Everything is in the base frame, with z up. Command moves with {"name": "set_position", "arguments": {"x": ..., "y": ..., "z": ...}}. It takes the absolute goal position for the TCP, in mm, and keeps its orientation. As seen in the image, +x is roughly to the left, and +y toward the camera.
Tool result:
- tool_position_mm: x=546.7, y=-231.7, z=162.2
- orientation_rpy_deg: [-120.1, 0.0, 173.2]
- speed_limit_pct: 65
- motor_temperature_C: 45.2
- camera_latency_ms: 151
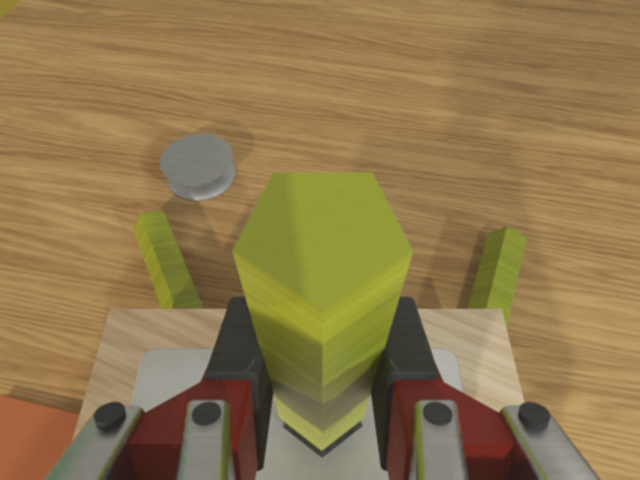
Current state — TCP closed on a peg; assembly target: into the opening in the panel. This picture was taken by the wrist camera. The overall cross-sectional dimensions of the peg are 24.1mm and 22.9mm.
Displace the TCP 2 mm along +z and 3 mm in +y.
{"name": "set_position", "arguments": {"x": 546.7, "y": -228.7, "z": 164.2}}

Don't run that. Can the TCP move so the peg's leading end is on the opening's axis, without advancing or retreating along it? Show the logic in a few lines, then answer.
Now at x=546.7, y=-231.7, z=162.2
Move by x=-0.1, y=0.0, z=0.0
x: 546.7 - 0.1 = 546.6
y: -231.7 + 0.0 = -231.7
z: 162.2 + 0.0 = 162.2
Final answer: {"name": "set_position", "arguments": {"x": 546.6, "y": -231.7, "z": 162.2}}

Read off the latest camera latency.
151 ms
